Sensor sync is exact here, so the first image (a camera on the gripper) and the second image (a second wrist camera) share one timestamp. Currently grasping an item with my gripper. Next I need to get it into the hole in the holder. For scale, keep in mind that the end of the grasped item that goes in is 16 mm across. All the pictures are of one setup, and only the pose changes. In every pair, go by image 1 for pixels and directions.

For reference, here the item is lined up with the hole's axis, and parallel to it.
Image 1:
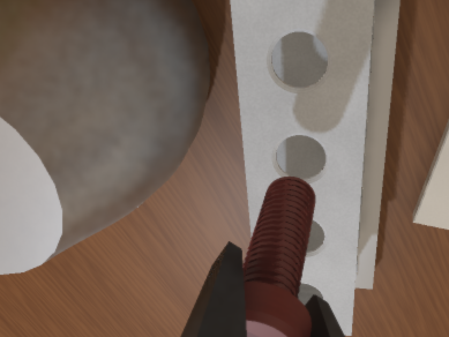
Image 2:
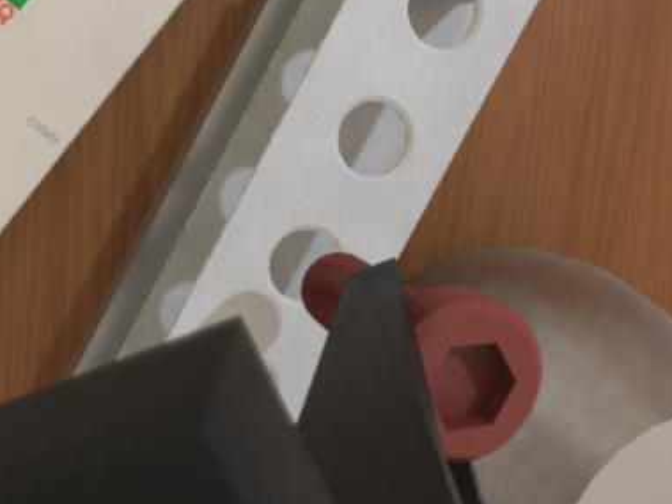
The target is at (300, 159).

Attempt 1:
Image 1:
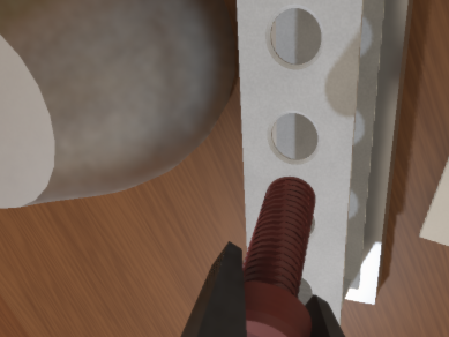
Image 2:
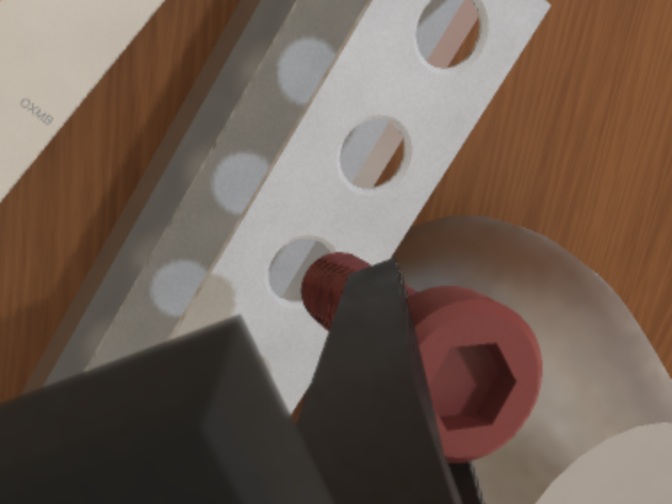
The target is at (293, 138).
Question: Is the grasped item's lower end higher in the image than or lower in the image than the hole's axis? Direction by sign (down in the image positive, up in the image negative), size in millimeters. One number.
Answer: 6
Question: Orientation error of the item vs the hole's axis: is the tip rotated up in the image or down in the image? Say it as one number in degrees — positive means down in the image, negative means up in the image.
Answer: -8
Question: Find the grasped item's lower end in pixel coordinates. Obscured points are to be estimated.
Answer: (290, 197)

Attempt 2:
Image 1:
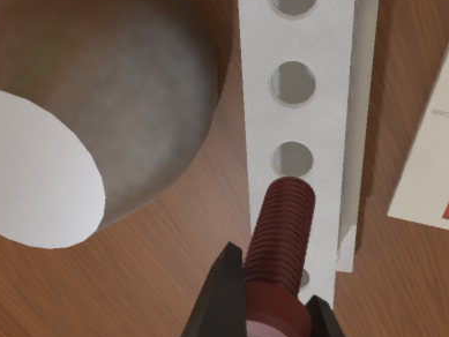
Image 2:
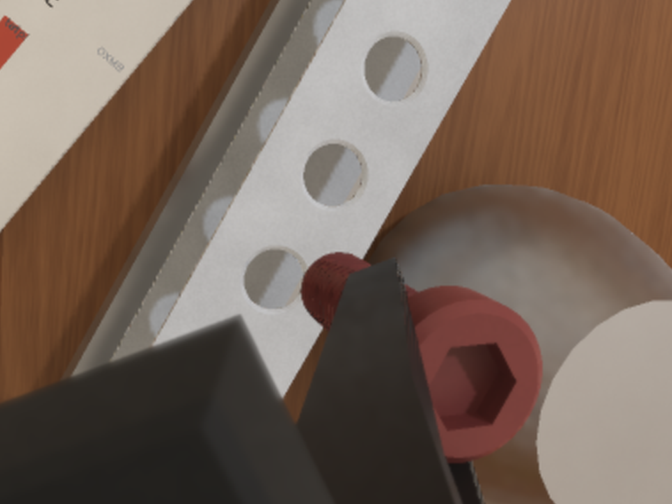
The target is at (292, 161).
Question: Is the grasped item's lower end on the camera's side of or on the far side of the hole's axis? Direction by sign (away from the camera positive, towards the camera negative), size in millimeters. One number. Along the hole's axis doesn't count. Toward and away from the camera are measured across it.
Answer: -25
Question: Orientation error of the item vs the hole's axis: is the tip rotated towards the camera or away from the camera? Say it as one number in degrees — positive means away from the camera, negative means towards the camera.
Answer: 0
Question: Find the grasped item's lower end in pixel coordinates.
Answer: (290, 197)
